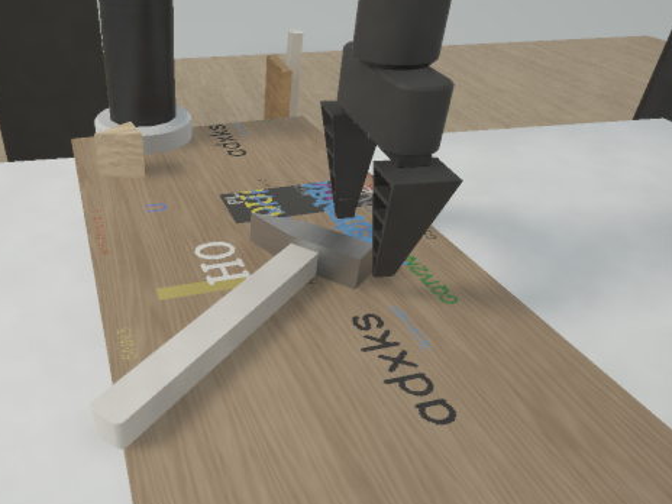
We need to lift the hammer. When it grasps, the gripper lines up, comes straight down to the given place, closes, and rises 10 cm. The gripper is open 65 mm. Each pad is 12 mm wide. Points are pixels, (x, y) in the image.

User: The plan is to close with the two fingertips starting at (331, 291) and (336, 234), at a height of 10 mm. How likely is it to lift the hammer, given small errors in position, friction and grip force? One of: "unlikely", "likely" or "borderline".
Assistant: likely
